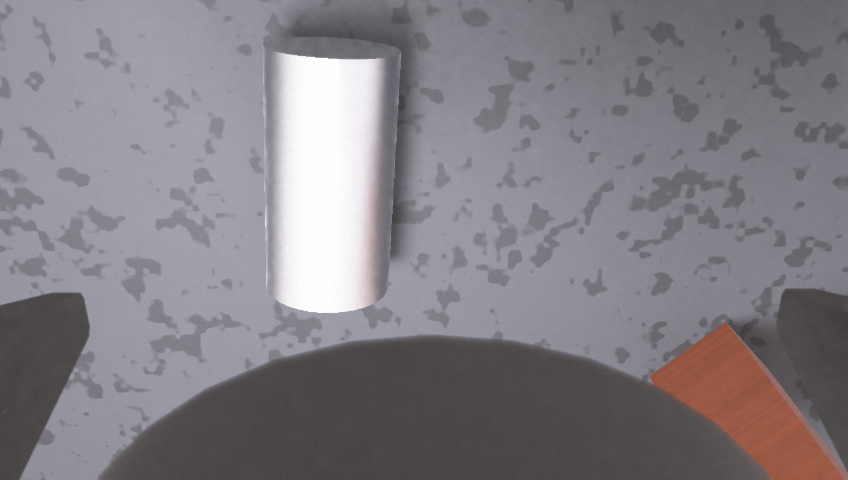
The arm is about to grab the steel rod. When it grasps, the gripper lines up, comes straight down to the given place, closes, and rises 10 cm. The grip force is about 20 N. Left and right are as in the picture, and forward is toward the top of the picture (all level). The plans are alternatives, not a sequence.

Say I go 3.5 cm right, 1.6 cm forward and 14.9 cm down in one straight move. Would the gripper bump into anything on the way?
Yes.

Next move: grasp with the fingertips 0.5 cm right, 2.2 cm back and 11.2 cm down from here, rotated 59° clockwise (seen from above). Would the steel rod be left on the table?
Yes

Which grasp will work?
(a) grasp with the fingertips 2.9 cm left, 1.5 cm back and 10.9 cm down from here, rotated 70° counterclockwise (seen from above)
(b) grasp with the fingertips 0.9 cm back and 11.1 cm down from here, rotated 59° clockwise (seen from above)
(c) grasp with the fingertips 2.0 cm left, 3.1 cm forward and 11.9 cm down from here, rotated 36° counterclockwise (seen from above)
(a)
